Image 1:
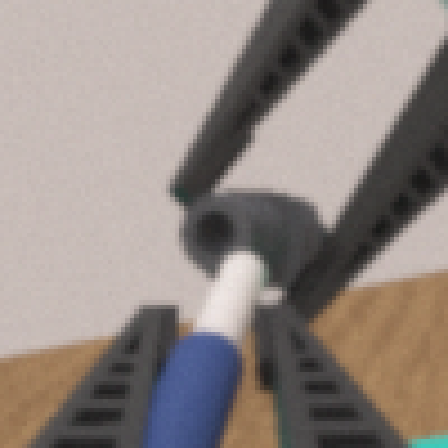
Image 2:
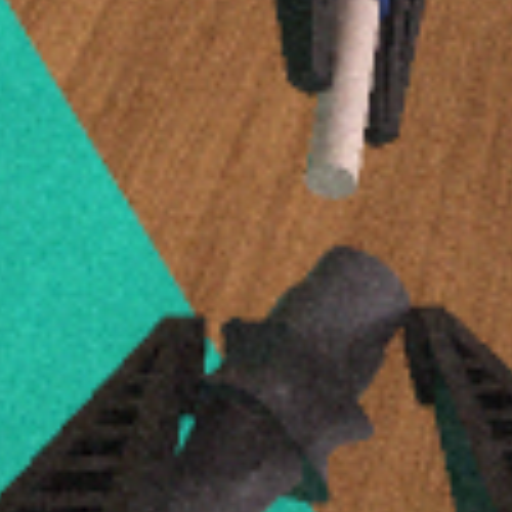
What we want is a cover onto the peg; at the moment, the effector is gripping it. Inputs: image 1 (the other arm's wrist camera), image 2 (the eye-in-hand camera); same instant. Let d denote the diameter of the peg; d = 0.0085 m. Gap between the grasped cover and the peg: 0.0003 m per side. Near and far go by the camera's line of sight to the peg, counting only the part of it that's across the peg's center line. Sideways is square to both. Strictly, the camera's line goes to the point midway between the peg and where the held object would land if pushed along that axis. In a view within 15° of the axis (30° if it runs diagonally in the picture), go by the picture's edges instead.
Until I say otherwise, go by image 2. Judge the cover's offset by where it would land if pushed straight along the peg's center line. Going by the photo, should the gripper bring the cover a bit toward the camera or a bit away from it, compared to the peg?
A bit toward the camera, 4 mm.
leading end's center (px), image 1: [214, 232]
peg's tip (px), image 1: [243, 274]
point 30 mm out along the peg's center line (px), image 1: [262, 227]
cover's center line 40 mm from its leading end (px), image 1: [284, 244]
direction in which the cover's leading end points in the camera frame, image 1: [-0.40, -0.19, -0.90]
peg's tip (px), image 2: [330, 181]
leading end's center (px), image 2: [366, 283]
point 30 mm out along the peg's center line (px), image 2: [306, 347]
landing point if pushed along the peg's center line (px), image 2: [375, 203]
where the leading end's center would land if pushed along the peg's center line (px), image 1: [201, 256]
